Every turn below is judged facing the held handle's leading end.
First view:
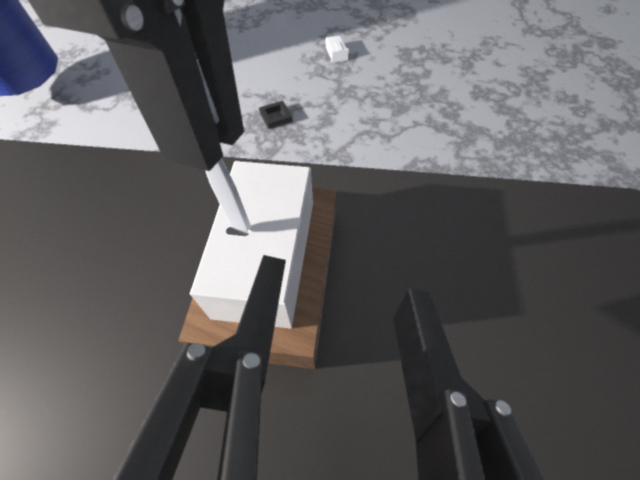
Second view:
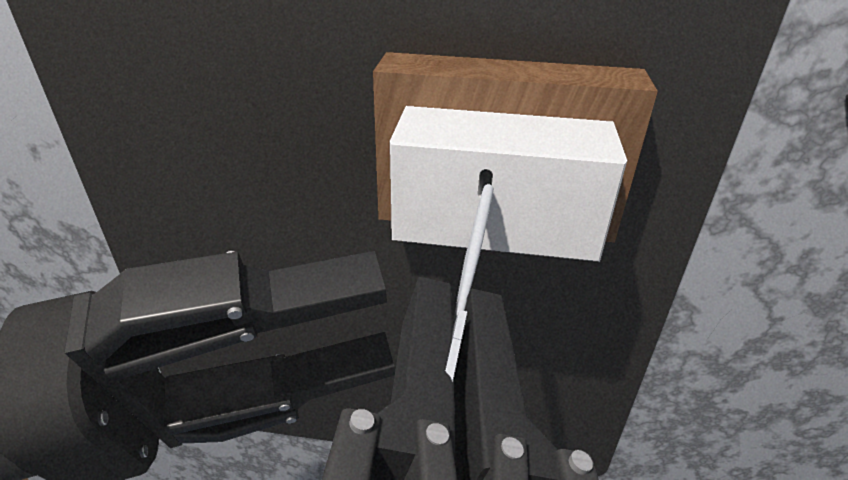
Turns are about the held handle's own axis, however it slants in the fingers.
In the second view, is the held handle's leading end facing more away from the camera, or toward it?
away
